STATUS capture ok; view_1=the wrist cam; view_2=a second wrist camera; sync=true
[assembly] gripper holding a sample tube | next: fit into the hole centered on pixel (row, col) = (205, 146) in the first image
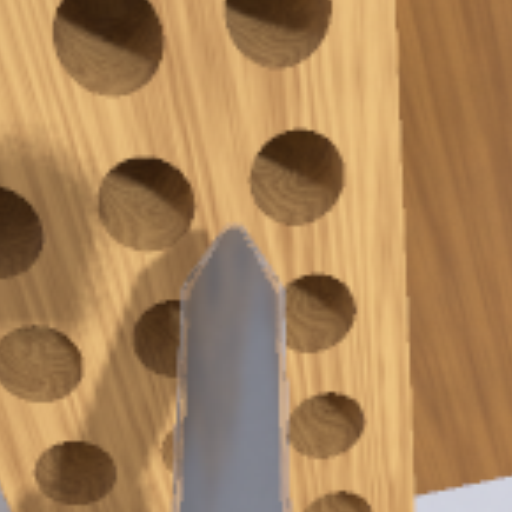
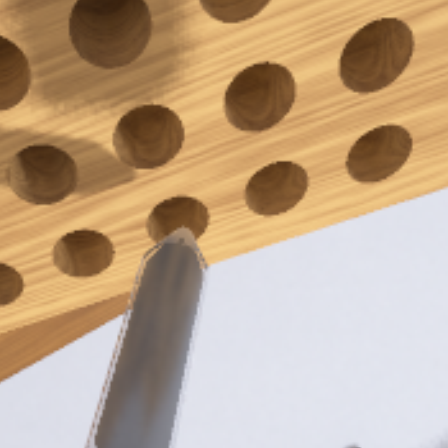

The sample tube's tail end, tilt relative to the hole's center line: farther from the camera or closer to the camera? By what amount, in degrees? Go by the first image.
farther, 17°

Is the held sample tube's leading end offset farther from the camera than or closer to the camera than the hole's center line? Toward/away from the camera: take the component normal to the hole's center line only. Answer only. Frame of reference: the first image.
closer

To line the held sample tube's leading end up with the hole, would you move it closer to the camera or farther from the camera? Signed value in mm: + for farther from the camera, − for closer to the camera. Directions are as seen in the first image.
2

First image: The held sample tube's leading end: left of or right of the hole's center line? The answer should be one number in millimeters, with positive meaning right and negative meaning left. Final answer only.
14

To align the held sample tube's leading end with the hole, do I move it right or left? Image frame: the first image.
left
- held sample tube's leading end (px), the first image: (233, 232)
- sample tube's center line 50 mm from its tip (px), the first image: (231, 485)
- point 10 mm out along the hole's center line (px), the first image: (149, 228)
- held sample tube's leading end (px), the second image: (183, 234)
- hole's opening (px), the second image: (148, 138)
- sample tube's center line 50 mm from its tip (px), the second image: (145, 387)
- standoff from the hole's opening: 21 mm
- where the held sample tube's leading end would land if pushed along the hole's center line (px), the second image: (169, 181)
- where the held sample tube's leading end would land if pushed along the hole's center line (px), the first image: (220, 184)

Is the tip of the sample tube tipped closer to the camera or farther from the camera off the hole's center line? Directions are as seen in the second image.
farther

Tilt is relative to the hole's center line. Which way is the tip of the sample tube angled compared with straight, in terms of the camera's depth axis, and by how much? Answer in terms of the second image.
Away from the camera, 9°
